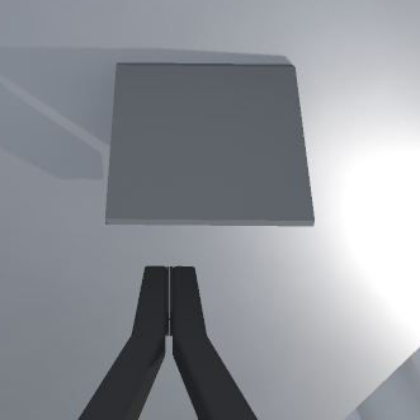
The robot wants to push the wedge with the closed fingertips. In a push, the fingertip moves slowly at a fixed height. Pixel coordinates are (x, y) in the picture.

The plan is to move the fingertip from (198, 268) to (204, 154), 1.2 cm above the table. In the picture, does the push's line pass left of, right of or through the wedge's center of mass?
Through it

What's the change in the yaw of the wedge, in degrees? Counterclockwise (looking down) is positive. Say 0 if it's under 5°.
0
